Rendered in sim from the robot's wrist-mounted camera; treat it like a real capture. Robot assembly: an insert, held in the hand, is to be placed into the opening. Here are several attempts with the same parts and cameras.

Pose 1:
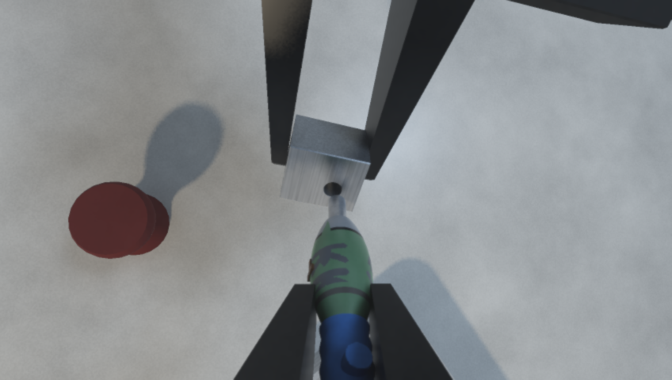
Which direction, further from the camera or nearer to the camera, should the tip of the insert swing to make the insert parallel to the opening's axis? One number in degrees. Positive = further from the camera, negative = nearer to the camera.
-2
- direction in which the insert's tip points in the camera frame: [-0.04, -0.59, 0.80]

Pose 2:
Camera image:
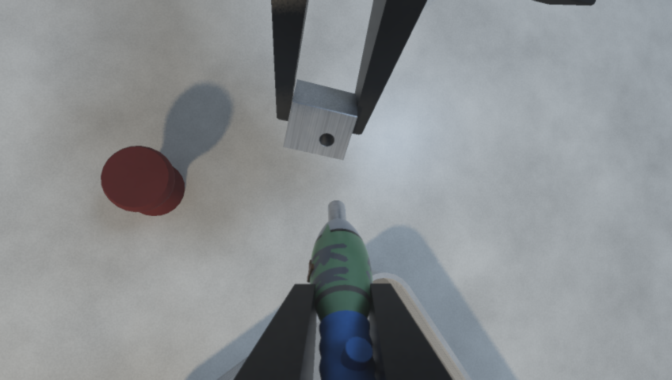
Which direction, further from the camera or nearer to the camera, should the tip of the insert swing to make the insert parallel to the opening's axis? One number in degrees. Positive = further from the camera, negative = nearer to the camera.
-5
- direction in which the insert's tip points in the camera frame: [-0.05, -0.55, 0.84]

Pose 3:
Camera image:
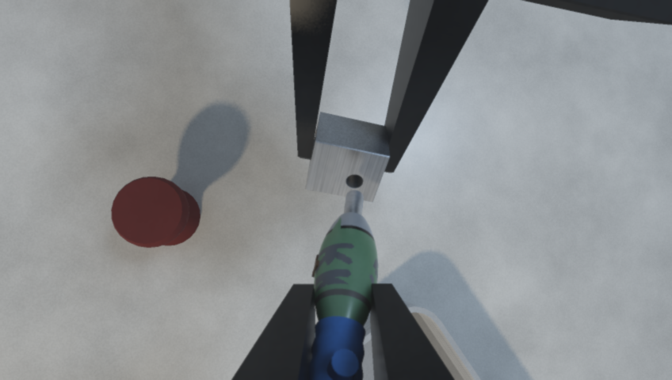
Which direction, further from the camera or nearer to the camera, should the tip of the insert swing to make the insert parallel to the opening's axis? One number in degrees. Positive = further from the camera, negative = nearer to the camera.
1
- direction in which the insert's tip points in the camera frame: [0.10, -0.64, 0.76]

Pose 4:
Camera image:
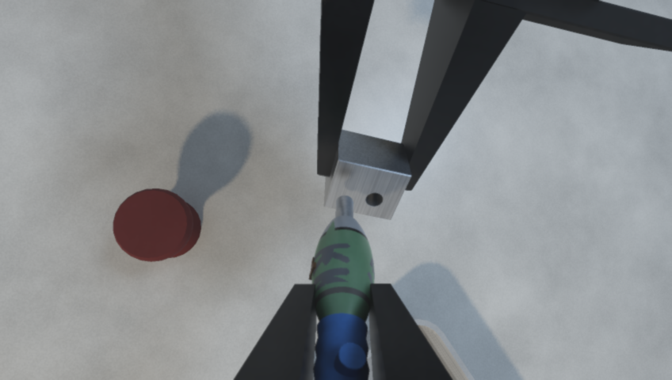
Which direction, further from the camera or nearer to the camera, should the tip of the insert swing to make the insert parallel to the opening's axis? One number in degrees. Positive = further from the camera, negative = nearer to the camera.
-2
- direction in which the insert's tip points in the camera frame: [0.02, -0.59, 0.81]

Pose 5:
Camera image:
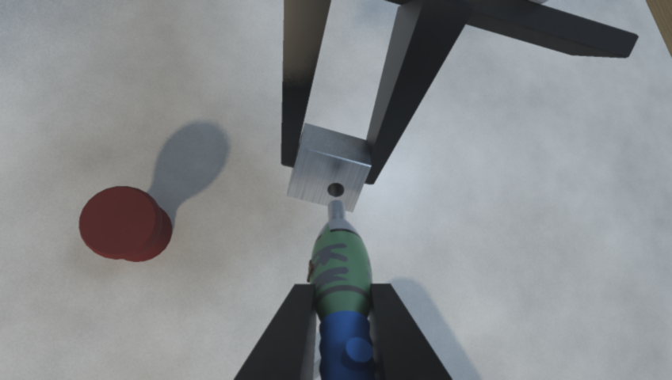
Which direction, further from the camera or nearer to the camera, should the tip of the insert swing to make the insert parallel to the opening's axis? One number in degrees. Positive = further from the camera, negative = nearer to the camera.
0
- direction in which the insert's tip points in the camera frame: [-0.05, -0.55, 0.84]

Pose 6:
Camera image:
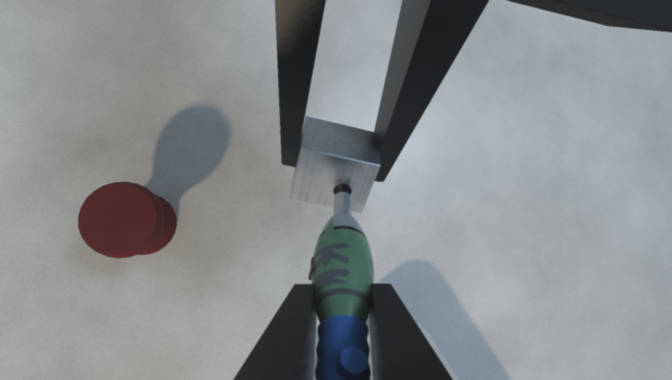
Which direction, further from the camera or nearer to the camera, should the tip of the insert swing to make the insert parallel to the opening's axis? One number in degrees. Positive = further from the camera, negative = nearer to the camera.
0
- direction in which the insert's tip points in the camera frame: [0.01, -0.62, 0.78]

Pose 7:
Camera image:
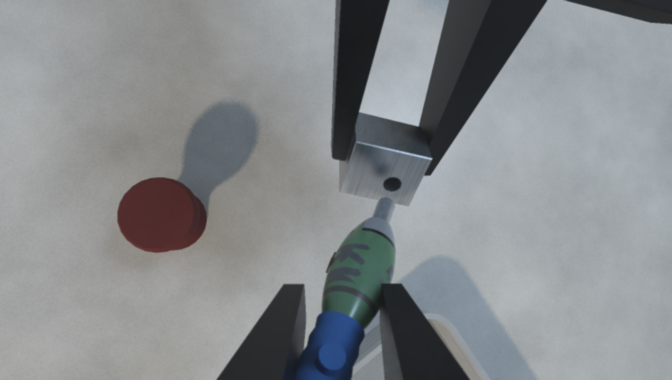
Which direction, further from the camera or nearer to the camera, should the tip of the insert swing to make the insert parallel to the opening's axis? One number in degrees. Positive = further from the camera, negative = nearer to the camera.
-5
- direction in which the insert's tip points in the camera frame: [0.32, -0.57, 0.76]

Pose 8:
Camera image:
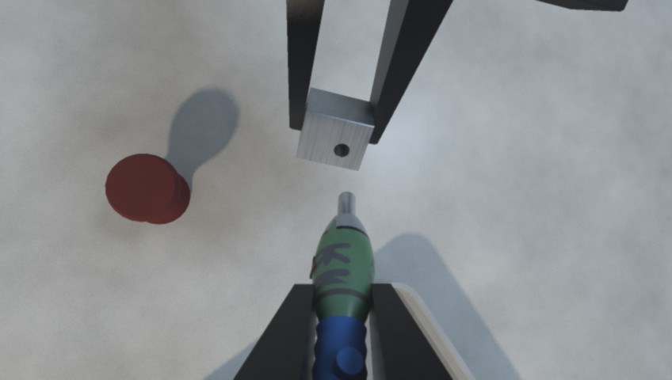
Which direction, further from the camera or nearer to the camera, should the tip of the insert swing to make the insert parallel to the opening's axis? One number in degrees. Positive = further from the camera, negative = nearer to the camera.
0
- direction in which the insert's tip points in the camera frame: [0.04, -0.62, 0.78]
